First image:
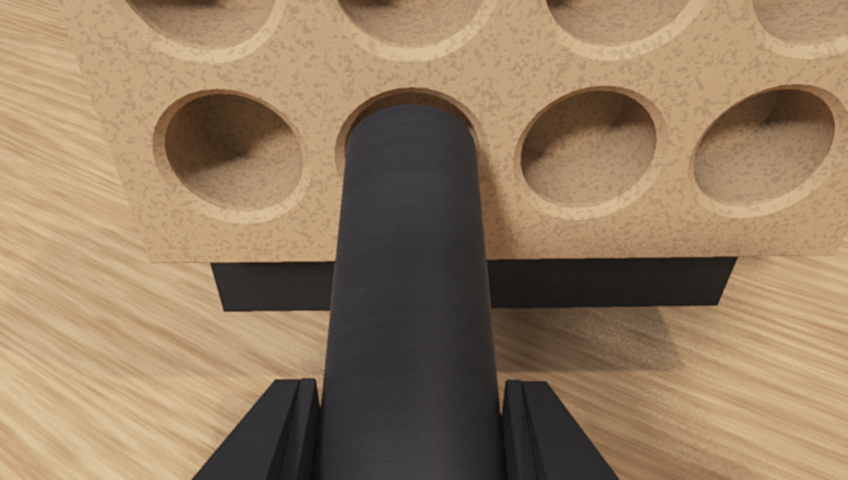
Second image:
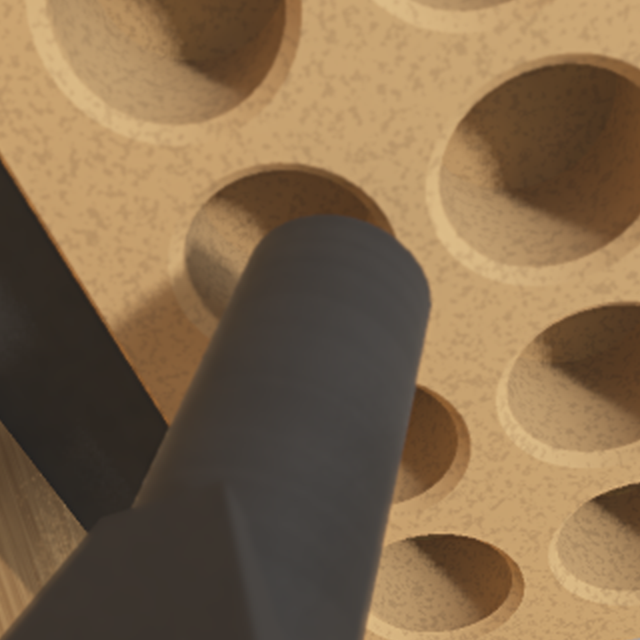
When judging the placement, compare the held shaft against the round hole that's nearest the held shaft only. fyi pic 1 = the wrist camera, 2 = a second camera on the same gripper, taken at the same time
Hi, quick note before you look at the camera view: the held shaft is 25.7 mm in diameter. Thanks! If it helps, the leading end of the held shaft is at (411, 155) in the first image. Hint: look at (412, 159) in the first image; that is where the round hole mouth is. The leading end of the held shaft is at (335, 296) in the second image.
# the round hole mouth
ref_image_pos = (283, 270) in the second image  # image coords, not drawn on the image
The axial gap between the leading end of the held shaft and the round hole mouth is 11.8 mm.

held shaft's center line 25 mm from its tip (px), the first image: (411, 256)
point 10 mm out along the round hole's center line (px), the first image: (412, 184)
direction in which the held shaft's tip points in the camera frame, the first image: [0.00, -0.78, 0.62]
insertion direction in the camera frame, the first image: [-0.02, -0.62, 0.78]
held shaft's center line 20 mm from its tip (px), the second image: (302, 395)
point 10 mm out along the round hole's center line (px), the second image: (281, 308)
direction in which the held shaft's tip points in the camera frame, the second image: [0.26, -0.66, 0.71]
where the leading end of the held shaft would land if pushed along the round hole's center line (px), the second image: (334, 252)
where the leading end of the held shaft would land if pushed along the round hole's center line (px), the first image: (410, 127)
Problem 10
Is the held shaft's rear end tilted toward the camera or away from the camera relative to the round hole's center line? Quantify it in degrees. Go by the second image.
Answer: 4° away
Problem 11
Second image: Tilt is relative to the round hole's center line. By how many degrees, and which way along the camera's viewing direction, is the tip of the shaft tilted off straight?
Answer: 4° toward the camera
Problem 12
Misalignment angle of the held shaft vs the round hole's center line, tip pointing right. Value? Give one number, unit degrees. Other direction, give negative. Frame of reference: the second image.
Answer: 12
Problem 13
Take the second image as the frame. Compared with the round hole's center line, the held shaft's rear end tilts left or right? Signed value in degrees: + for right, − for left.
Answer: -12
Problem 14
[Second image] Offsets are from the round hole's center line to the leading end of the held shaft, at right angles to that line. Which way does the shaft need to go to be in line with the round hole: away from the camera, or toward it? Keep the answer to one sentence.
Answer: It needs to go away from the camera.
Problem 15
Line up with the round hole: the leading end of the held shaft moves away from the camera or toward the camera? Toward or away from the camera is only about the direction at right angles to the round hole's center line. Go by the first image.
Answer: away
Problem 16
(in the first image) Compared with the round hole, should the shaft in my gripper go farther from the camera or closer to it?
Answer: It should go farther from the camera.
